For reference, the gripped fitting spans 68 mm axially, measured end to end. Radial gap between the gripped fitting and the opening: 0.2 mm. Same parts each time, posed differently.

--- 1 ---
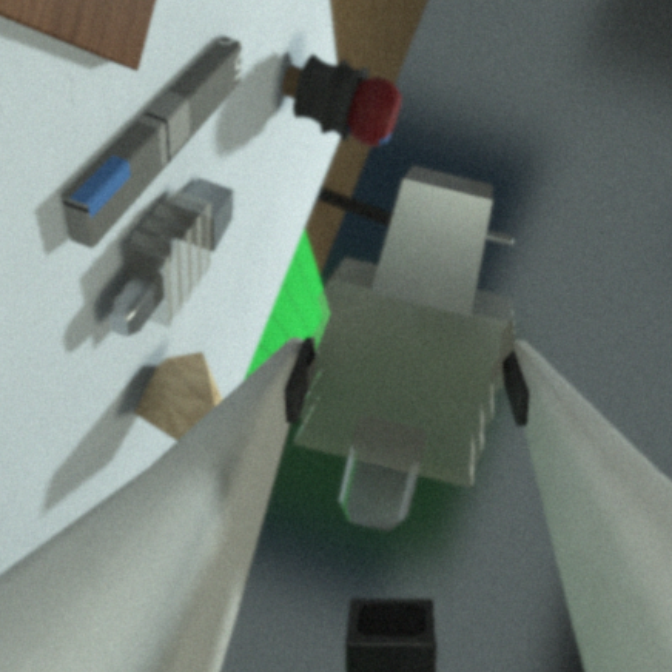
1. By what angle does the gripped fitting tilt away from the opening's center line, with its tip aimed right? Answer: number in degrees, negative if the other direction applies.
-11.2

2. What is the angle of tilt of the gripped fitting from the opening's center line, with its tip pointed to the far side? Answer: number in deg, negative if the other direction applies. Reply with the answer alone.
3.6

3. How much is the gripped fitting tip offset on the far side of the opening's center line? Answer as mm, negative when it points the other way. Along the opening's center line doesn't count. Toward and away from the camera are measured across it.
4.5

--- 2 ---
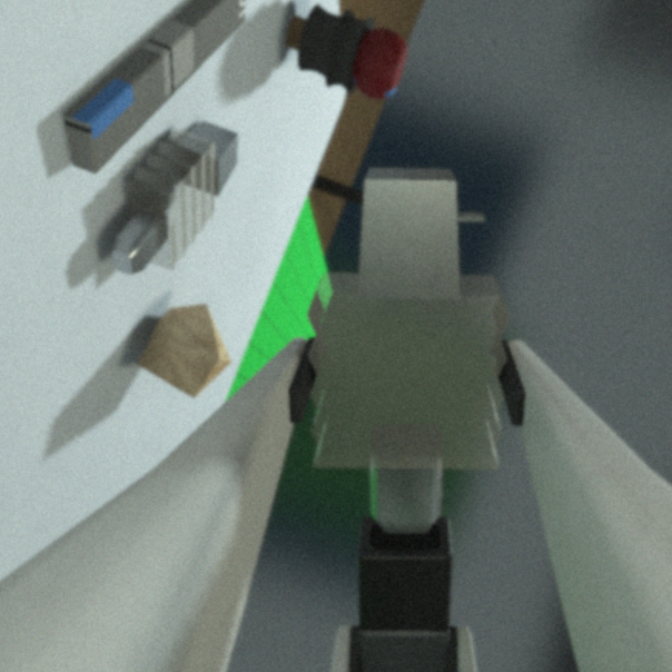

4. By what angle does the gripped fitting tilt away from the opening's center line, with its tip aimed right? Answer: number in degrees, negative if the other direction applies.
0.0

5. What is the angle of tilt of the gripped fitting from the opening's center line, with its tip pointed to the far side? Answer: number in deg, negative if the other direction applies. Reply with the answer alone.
0.0

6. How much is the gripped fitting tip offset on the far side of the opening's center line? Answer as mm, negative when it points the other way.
0.0

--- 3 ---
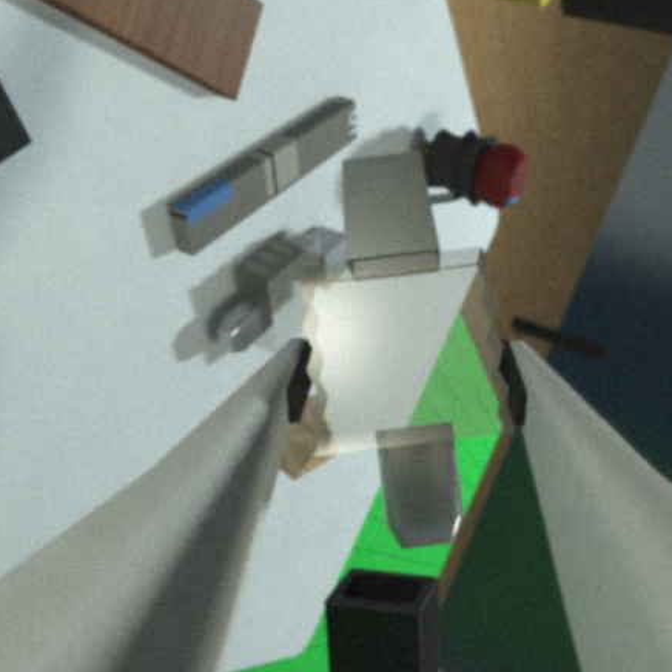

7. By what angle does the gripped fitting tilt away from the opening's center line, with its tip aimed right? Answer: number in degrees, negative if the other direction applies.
4.0

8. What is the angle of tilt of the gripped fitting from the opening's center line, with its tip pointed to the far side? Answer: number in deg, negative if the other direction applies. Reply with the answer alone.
-18.0

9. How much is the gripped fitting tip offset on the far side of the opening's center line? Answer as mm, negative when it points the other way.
-7.4

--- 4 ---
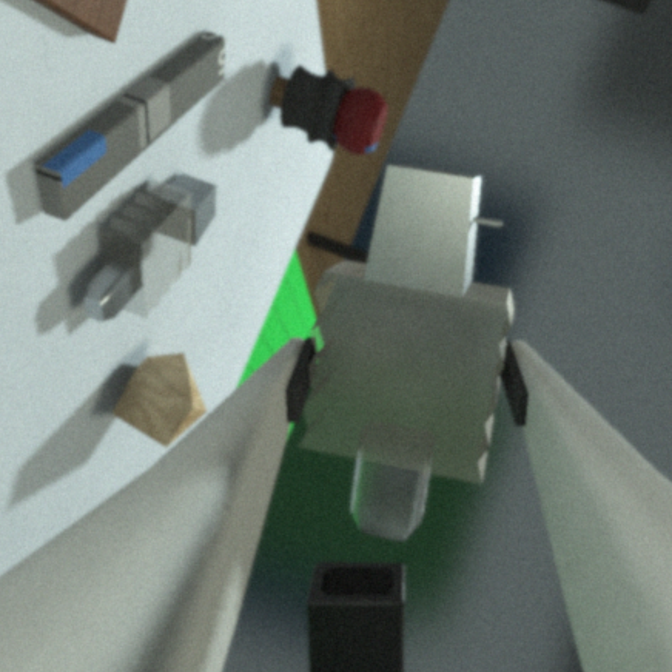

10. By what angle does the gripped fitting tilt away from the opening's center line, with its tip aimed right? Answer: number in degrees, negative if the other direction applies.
-7.0

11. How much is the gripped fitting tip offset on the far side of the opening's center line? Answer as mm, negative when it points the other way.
1.8

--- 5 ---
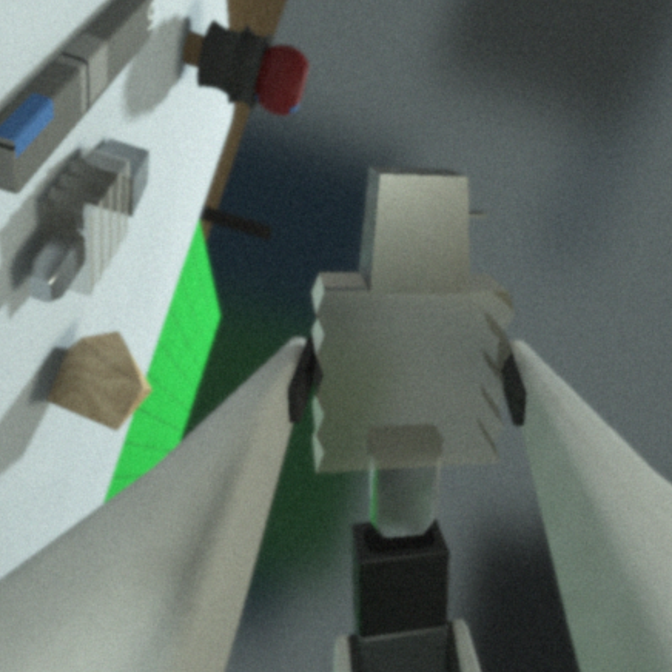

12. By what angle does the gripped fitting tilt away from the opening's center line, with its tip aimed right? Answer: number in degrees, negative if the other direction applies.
-1.9

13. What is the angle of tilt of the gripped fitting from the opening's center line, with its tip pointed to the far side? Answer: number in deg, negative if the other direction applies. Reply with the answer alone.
-0.9

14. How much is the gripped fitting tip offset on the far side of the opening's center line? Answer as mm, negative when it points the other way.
-2.9
